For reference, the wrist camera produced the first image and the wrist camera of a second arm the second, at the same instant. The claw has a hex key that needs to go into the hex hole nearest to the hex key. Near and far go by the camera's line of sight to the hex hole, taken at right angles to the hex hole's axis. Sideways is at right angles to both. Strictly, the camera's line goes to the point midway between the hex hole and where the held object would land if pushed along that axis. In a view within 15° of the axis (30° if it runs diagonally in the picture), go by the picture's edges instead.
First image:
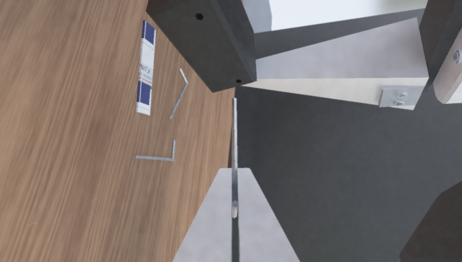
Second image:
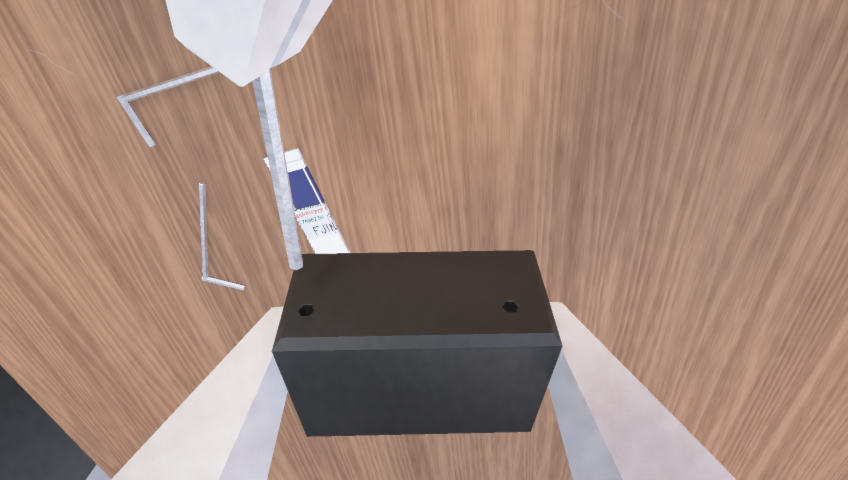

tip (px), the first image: (234, 99)
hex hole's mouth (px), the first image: (238, 81)
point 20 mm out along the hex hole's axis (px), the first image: (239, 110)
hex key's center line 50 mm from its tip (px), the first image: (234, 182)
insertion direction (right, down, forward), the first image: [0.00, -0.89, 0.45]
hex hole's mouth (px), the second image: (306, 310)
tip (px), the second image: (296, 265)
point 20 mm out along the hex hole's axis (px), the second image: (288, 246)
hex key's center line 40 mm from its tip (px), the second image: (264, 89)
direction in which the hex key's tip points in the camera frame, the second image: [-0.07, 0.72, 0.69]
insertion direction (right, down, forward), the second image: [0.00, 0.74, 0.68]
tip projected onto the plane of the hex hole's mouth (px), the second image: (305, 299)
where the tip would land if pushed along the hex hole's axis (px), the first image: (233, 83)

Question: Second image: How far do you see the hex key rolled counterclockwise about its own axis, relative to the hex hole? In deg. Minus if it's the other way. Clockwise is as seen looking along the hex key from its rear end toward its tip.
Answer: -23.3

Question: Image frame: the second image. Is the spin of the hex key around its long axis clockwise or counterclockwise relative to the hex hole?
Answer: clockwise

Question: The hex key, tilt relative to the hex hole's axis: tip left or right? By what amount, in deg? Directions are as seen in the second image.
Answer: left, 3.4°

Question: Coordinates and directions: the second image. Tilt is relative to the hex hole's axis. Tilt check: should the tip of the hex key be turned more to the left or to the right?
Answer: right

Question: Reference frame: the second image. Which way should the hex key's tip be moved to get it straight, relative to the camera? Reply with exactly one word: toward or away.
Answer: toward

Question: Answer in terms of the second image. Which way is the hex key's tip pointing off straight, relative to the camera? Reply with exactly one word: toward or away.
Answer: away

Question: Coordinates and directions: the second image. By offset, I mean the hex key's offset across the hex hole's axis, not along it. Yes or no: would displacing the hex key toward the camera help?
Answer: Yes

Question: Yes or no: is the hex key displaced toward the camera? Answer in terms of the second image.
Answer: No
